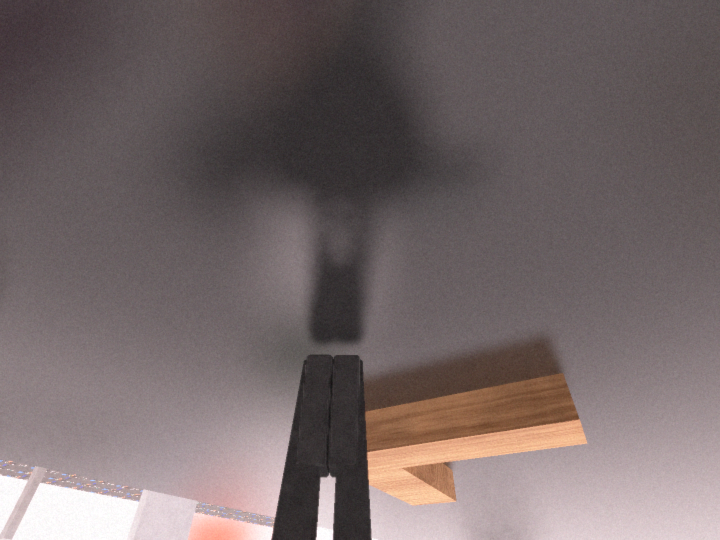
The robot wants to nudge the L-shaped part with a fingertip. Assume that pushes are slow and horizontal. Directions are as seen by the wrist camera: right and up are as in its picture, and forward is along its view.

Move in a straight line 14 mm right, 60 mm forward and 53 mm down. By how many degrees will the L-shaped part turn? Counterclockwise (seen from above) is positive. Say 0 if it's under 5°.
19
